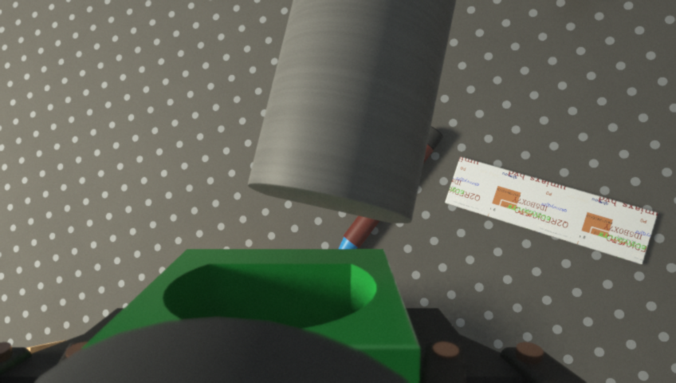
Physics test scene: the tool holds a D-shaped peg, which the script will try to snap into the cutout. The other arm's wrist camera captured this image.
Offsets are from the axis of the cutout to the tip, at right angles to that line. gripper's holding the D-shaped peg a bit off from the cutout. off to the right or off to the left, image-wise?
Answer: to the right

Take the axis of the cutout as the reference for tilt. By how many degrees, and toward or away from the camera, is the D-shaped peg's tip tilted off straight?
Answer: 16.6 degrees, toward the camera.

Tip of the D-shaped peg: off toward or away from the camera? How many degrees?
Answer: Toward, 16.6°

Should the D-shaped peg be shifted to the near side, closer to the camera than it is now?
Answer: Yes

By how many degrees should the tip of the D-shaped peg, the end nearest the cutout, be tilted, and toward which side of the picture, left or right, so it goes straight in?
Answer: 13.7° to the right

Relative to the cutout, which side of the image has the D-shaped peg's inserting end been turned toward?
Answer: Left

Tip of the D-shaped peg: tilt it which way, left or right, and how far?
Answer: 13.7° to the right
